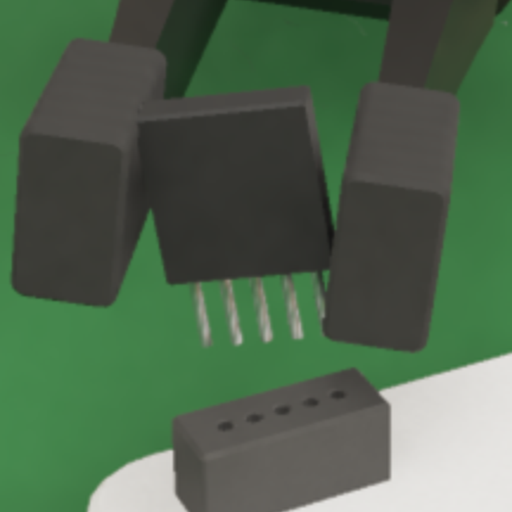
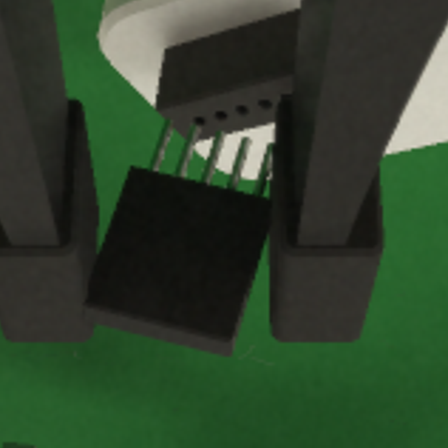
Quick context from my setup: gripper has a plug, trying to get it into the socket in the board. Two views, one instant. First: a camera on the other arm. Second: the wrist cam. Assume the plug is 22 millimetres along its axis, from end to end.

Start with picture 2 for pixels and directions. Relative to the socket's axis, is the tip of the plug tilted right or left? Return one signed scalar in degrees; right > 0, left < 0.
9
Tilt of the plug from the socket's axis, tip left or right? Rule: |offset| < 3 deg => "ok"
Right
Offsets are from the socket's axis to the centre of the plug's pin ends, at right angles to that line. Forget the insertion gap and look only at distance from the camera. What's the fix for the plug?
Move it away from the camera.
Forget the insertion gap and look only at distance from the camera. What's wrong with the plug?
Too close to the camera.
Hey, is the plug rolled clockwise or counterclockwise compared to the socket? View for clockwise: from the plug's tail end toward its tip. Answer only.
Clockwise
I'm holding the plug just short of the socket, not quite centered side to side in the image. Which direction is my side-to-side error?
Leftward.
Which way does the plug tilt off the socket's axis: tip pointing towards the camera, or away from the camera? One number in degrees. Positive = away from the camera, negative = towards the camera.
0
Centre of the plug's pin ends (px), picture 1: [266, 338]
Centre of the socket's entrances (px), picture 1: [282, 409]
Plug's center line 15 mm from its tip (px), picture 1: [235, 177]
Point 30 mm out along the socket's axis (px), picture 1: [276, 77]
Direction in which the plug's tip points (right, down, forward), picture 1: [0.13, 0.91, 0.39]
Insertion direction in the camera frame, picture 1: [-0.02, 0.91, 0.40]
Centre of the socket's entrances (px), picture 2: [242, 110]
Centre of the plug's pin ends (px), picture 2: [220, 133]
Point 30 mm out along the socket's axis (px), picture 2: [204, 388]
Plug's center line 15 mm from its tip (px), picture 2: [177, 267]
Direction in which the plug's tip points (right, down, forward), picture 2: [0.27, -0.87, 0.42]
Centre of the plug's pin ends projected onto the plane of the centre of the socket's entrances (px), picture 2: [226, 91]
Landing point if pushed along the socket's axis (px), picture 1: [267, 389]
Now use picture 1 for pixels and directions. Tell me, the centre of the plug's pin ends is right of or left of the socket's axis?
Left
